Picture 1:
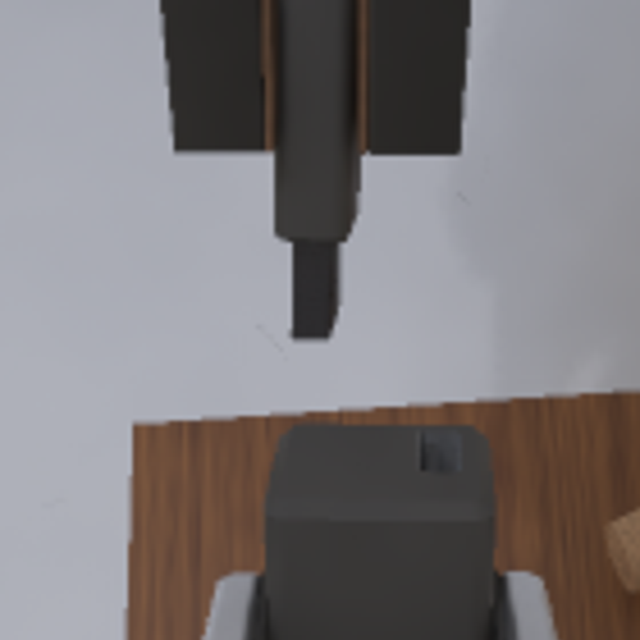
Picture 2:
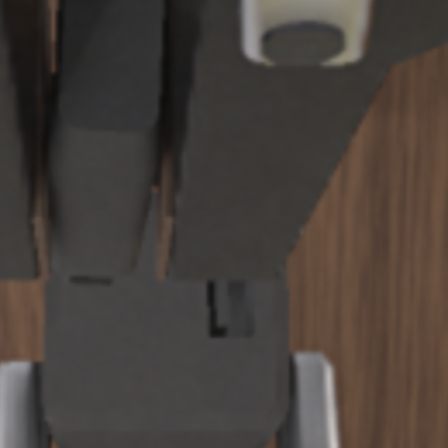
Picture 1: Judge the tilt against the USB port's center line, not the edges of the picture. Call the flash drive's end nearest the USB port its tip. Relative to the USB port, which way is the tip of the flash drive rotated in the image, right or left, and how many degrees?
Left, 2 degrees
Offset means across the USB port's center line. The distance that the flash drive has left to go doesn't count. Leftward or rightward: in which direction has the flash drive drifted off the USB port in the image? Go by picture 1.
Leftward
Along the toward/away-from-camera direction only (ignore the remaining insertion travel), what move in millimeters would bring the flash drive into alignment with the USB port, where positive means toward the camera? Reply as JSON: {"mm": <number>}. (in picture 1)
{"mm": 2.4}
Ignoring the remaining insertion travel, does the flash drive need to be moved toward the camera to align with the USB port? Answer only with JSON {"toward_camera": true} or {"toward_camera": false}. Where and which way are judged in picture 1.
{"toward_camera": true}
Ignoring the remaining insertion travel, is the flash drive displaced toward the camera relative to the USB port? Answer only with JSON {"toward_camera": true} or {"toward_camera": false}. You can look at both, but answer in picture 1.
{"toward_camera": false}
